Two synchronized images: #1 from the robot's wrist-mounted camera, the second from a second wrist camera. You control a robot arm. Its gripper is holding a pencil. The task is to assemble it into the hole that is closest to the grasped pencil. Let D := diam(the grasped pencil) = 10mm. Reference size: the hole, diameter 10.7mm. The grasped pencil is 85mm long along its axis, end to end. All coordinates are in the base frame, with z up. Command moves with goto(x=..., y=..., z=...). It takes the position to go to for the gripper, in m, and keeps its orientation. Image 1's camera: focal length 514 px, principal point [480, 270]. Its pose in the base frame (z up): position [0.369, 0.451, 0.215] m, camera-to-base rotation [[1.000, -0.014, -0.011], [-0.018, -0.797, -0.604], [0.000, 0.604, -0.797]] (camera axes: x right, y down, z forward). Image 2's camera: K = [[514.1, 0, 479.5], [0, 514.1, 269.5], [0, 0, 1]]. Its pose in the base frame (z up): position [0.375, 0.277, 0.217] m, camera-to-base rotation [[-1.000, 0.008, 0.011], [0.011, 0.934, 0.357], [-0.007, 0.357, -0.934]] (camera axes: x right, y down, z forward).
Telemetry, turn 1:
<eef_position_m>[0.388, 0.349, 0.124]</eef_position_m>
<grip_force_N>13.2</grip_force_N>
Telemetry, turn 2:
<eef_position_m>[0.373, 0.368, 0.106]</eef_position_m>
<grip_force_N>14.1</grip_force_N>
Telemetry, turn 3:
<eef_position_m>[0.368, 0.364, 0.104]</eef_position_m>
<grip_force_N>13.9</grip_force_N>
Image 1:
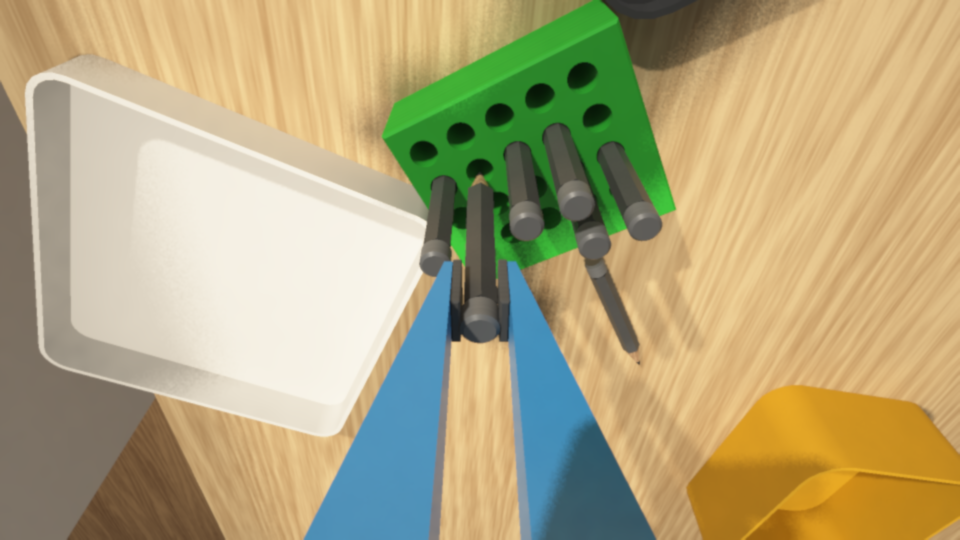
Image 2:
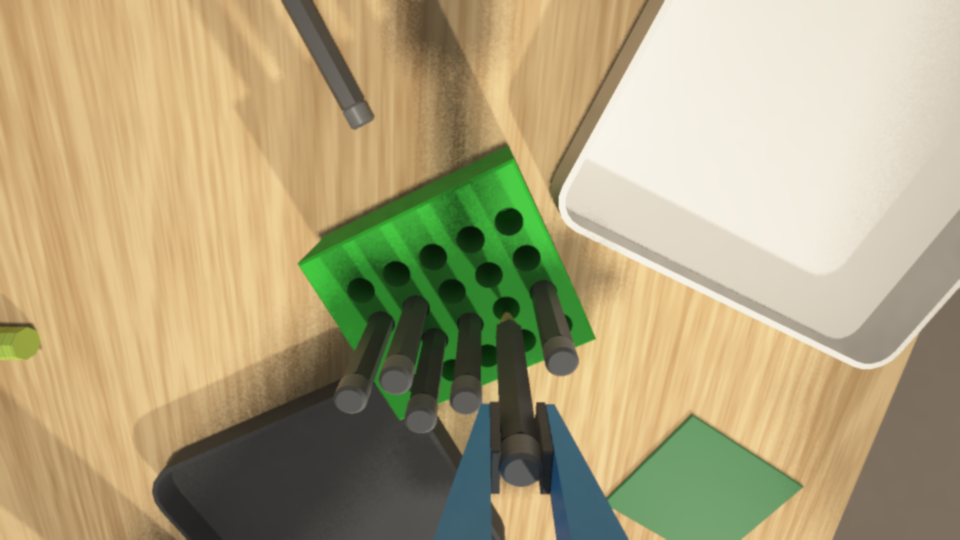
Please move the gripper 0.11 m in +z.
goto(x=0.368, y=0.364, z=0.214)
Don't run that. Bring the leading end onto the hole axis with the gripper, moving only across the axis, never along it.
goto(x=0.368, y=0.364, z=0.104)
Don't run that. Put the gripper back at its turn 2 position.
goto(x=0.373, y=0.368, z=0.106)
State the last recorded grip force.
13.9 N
